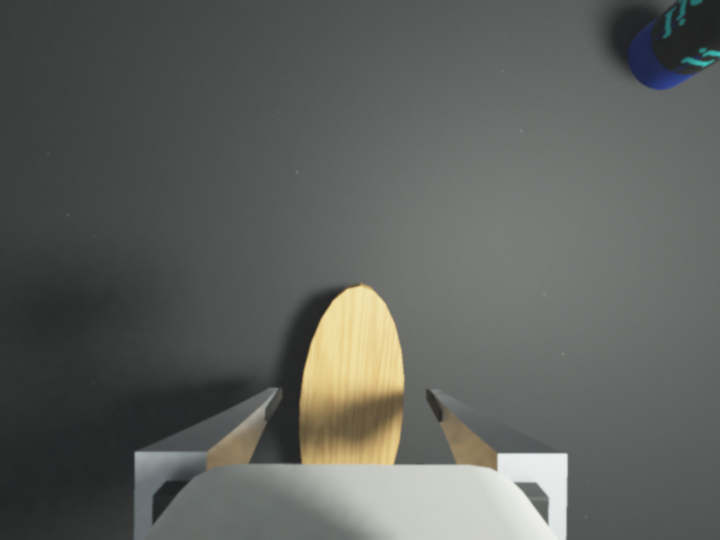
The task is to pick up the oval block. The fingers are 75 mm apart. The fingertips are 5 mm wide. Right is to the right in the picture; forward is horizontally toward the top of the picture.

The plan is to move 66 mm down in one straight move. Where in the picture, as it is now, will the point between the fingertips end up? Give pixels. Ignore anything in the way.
[354, 354]

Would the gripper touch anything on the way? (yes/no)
yes
